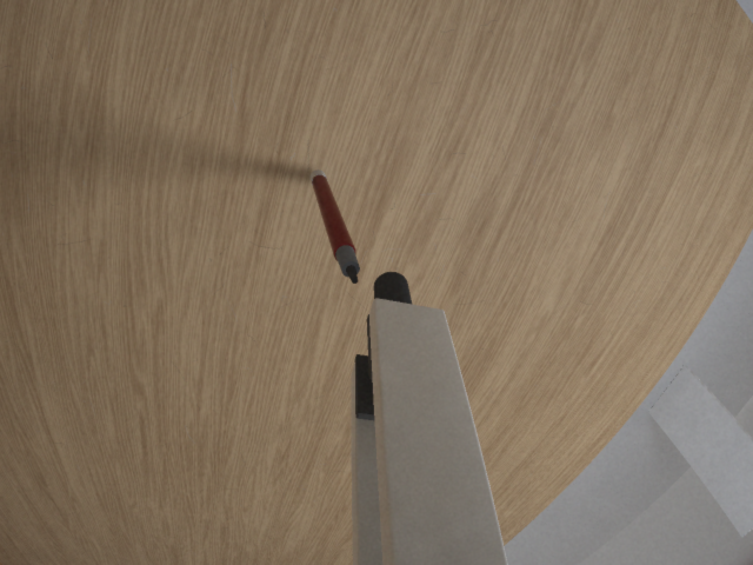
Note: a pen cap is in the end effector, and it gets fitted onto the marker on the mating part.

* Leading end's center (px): (390, 286)
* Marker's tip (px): (355, 281)
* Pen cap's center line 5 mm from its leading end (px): (391, 293)
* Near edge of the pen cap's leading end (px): (385, 272)
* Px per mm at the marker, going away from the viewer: 2.4
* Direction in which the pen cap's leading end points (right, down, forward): [-0.04, -0.48, 0.87]
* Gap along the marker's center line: 1.3 mm
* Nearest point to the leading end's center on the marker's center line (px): (355, 283)
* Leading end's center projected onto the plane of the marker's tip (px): (389, 284)

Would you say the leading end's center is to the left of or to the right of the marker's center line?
Right

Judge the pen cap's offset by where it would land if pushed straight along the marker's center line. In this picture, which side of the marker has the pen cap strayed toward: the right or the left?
It has strayed toward the right.

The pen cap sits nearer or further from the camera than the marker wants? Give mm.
Further, 7.2 mm.

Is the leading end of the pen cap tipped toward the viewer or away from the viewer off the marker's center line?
Away
